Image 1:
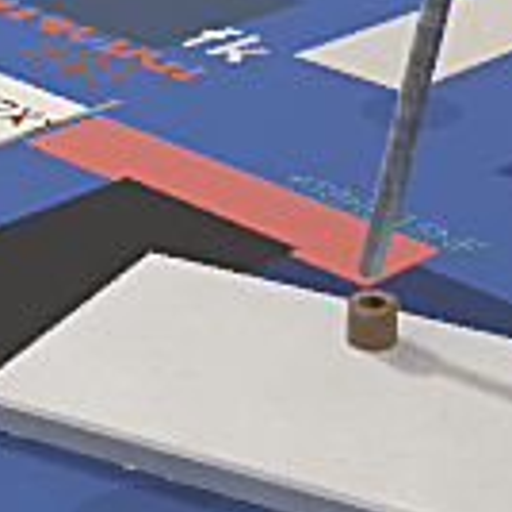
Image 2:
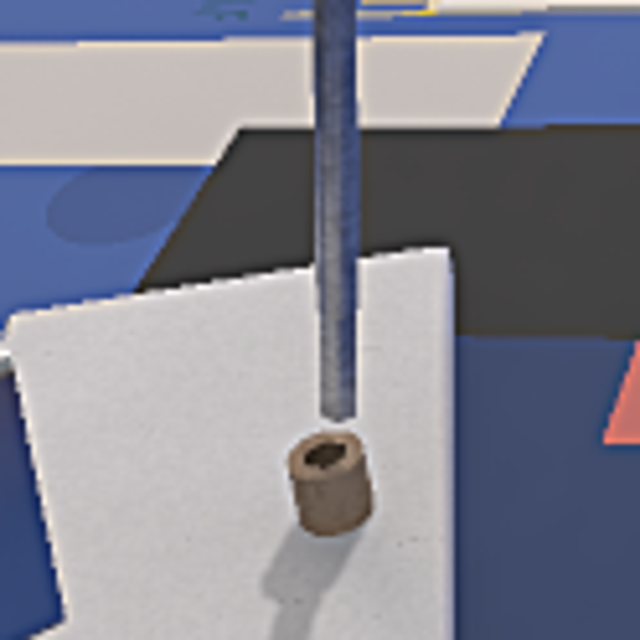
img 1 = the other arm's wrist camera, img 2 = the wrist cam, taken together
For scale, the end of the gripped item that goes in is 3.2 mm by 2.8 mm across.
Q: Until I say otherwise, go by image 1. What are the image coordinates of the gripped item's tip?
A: (368, 274)
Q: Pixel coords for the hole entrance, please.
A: (372, 302)
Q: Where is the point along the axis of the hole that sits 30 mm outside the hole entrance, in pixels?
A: (382, 58)
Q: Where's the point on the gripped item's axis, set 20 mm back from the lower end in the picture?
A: (409, 112)
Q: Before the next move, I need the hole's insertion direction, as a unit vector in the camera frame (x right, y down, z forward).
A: [-0.03, 0.93, 0.36]
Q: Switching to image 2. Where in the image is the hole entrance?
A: (325, 454)
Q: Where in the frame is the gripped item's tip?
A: (338, 410)
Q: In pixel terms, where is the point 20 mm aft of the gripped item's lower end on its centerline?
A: (336, 196)
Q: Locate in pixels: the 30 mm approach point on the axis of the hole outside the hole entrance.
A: (250, 101)
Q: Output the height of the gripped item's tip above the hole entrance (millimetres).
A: 2.6
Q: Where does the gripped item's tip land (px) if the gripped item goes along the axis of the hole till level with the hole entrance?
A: (345, 440)
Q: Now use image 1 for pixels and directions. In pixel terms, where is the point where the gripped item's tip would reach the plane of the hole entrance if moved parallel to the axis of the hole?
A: (367, 294)
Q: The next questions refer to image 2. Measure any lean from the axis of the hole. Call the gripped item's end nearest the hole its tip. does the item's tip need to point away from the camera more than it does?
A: no
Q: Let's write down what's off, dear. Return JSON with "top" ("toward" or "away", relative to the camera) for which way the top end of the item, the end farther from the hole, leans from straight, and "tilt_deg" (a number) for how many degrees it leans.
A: {"top": "toward", "tilt_deg": 9.8}
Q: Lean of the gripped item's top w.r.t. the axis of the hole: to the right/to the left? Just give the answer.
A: Right
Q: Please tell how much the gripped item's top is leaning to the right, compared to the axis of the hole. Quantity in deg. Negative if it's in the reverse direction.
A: 8.9
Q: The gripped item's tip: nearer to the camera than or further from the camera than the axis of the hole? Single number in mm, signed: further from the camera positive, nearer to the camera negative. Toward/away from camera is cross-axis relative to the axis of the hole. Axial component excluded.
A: 1.1
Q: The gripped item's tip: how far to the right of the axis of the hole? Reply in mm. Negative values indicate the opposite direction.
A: 1.7
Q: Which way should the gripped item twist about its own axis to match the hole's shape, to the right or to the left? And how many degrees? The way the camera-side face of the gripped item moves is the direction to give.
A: Hard to tell from this view: somewhere between 14.0° left and 19.0° right. I'd look again from closer, or from another side.
